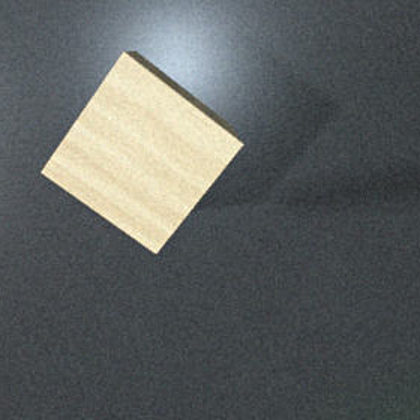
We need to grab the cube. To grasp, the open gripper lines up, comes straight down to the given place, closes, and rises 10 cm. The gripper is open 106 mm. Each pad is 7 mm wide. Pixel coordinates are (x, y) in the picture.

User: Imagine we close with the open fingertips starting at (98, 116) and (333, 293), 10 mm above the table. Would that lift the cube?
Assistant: No
